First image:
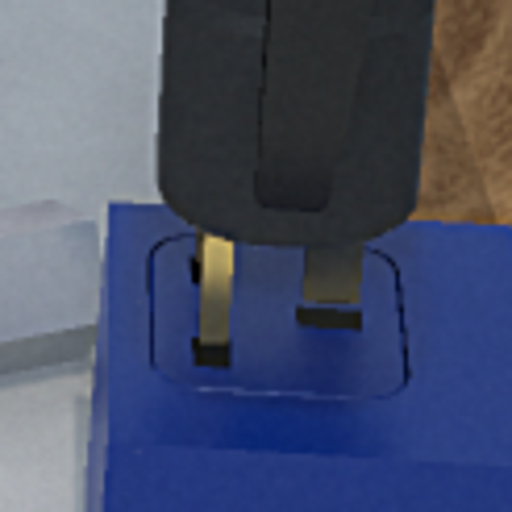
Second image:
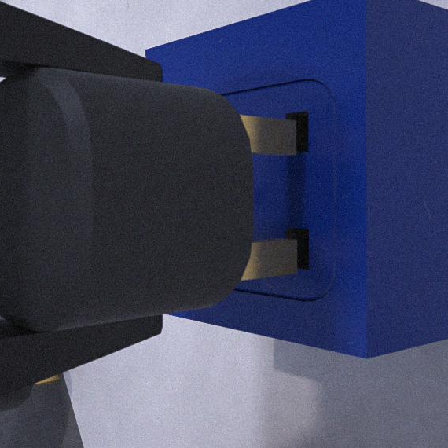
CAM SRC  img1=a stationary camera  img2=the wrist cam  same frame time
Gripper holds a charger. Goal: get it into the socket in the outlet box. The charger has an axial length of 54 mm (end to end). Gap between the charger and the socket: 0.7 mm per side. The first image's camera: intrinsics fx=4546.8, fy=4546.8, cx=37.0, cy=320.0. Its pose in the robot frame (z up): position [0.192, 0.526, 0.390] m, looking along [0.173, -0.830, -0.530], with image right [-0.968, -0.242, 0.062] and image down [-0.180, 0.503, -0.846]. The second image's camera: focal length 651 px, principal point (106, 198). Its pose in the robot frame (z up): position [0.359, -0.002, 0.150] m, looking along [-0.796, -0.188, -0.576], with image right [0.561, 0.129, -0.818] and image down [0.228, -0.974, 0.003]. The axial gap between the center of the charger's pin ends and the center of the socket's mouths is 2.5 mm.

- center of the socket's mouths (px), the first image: (276, 315)
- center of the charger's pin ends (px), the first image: (277, 295)
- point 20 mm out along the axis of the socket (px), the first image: (289, 194)
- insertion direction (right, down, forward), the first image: [-0.06, 0.85, 0.53]
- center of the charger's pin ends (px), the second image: (250, 197)
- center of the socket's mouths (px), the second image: (258, 190)
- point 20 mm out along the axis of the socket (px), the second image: (184, 190)
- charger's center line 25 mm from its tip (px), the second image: (155, 198)
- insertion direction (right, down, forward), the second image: [0.82, 0.00, 0.58]
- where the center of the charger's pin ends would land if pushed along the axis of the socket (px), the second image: (258, 197)
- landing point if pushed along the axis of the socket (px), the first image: (276, 310)

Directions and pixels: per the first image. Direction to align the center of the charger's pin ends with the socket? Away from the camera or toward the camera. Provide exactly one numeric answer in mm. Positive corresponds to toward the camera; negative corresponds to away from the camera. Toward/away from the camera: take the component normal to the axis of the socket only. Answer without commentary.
1.3

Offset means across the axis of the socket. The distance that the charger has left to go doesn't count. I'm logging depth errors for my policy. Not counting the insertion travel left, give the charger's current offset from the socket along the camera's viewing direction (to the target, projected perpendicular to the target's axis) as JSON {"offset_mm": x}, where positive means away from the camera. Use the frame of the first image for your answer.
{"offset_mm": 1.3}

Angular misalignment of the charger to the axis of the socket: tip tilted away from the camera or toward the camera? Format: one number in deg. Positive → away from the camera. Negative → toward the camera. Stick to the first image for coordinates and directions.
0

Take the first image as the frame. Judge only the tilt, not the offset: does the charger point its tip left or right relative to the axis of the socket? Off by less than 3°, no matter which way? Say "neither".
neither

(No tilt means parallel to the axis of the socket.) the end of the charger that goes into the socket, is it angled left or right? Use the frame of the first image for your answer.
right

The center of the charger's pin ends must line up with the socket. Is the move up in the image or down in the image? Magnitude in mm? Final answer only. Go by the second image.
up, 1.3 mm

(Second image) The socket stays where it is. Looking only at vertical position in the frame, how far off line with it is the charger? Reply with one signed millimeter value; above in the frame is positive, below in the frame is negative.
-1.3 mm
